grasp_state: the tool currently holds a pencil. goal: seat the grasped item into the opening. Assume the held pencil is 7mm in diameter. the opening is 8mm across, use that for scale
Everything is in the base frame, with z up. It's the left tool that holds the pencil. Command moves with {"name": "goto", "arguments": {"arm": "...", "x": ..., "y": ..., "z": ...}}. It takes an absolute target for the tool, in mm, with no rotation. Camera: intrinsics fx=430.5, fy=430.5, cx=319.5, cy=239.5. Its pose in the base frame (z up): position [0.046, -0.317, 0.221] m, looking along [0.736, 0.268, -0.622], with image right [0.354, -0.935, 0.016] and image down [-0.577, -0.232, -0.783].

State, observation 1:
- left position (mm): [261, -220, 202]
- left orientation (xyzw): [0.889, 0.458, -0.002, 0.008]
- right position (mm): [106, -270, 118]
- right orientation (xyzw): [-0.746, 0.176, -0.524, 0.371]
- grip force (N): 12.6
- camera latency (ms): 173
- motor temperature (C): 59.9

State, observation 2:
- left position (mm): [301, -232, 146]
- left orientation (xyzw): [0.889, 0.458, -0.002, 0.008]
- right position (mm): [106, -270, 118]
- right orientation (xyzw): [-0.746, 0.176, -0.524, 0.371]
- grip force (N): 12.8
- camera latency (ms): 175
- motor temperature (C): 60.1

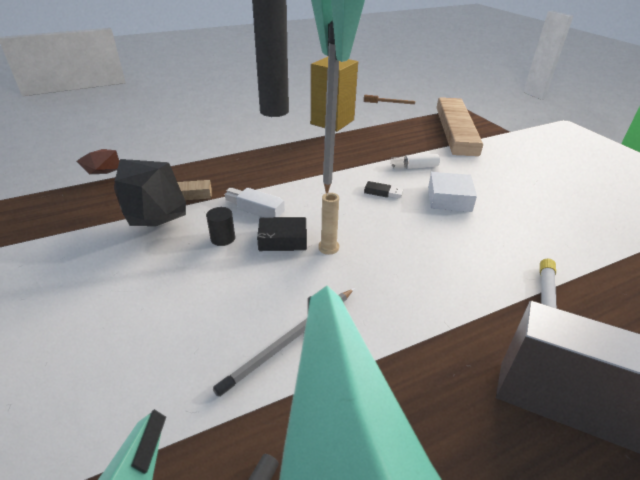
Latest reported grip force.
12.8 N
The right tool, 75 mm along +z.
{"name": "goto", "arguments": {"arm": "right", "x": 106, "y": -270, "z": 193}}
